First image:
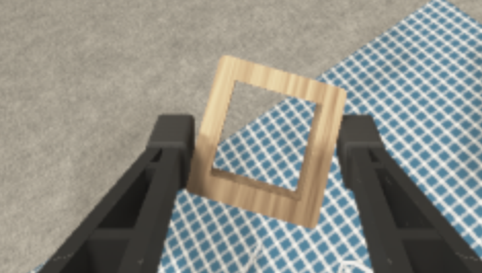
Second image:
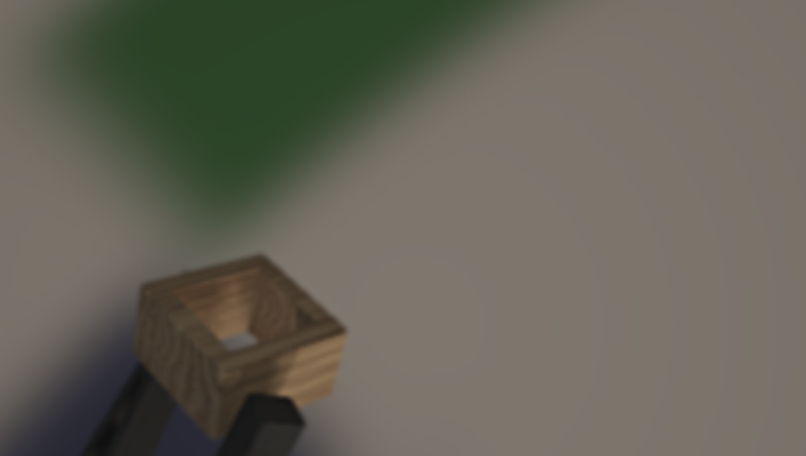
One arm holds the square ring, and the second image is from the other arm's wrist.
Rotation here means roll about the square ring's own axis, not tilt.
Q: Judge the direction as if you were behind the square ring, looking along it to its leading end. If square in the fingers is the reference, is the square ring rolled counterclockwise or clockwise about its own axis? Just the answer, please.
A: Clockwise
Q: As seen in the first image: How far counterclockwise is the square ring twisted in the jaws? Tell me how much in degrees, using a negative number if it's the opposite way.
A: -15.2
